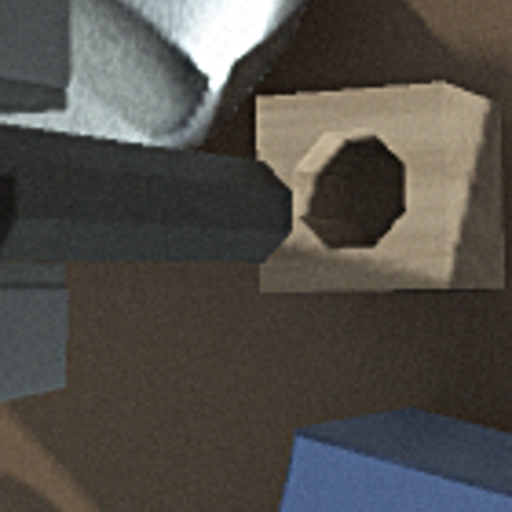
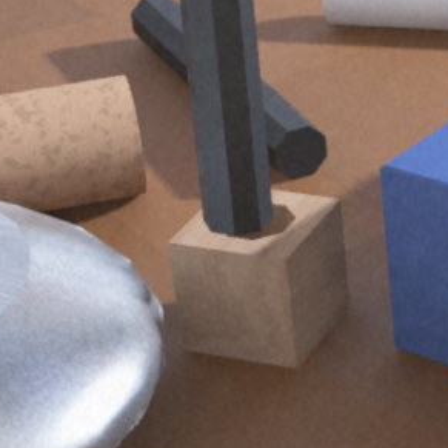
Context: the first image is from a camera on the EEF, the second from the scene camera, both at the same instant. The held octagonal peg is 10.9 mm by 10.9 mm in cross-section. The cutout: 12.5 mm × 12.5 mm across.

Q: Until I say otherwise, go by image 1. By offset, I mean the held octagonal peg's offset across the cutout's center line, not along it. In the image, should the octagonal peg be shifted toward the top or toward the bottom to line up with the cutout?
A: Toward the top
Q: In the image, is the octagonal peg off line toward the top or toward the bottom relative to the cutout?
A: Toward the bottom
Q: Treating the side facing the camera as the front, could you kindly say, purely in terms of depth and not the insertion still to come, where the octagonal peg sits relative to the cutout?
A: Behind it
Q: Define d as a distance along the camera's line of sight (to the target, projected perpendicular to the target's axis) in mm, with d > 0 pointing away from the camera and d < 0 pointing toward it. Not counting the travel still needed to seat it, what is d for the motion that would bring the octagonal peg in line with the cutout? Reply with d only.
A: -9.3
